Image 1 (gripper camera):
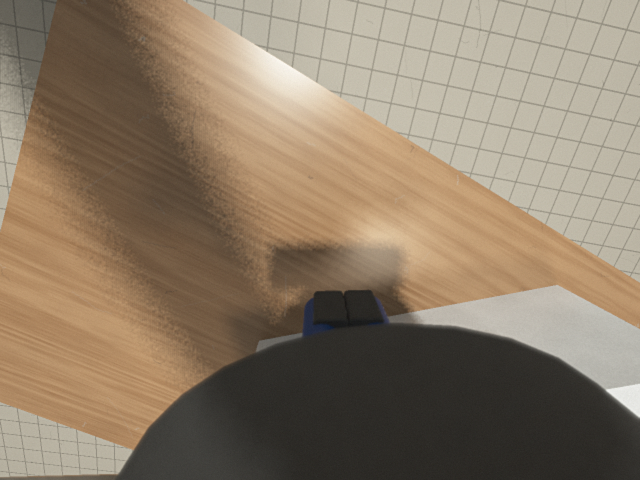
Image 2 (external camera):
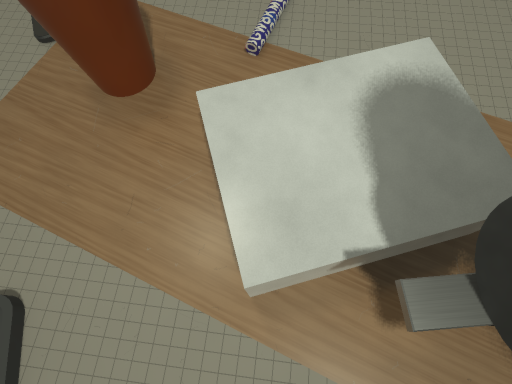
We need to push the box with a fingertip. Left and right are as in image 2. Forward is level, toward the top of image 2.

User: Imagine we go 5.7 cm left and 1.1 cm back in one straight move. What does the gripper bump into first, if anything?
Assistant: Nothing
